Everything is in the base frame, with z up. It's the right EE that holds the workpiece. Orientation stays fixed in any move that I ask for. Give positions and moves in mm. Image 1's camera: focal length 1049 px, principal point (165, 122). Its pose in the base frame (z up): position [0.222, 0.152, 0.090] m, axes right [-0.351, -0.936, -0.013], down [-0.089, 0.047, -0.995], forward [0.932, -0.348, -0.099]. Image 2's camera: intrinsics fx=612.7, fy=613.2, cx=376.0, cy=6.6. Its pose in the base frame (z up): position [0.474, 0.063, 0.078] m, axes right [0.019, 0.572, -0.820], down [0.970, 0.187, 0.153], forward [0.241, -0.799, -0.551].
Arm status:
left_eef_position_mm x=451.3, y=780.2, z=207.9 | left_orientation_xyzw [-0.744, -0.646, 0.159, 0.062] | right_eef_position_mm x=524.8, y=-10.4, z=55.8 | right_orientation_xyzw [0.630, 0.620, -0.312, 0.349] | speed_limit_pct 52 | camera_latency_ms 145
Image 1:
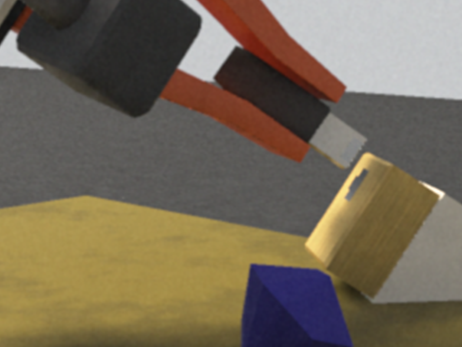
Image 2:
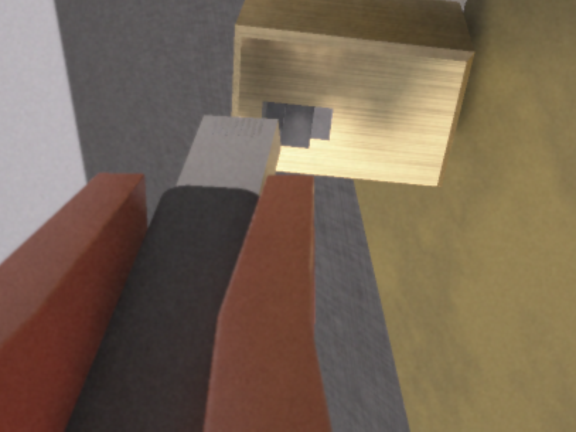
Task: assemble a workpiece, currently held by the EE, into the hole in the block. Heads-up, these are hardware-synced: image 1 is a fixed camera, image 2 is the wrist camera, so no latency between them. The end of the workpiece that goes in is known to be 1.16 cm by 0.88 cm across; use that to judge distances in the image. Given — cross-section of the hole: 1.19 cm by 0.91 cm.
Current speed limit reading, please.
52%
